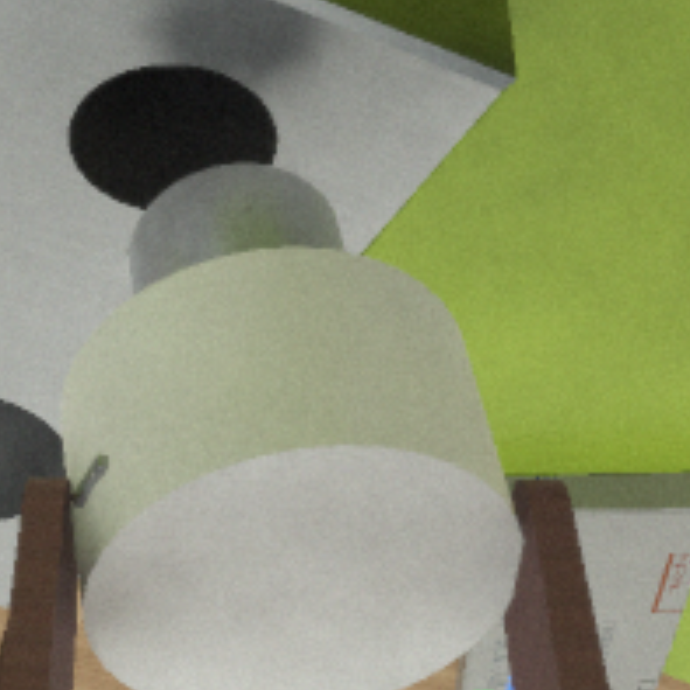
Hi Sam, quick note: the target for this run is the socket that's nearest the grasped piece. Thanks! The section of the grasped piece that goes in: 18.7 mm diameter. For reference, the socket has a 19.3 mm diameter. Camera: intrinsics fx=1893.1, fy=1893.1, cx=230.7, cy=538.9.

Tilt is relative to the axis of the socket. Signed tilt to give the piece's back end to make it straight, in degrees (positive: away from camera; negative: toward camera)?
+6°
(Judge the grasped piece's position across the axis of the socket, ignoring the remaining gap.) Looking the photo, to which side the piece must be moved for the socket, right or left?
Left
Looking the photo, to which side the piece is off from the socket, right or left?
Right
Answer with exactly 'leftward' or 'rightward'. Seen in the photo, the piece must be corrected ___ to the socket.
leftward
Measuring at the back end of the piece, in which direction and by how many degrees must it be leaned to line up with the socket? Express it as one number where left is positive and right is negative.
+8°
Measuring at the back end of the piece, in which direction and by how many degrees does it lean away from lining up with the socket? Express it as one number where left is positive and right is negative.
-8°
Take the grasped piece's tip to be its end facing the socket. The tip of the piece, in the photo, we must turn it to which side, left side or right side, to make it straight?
right
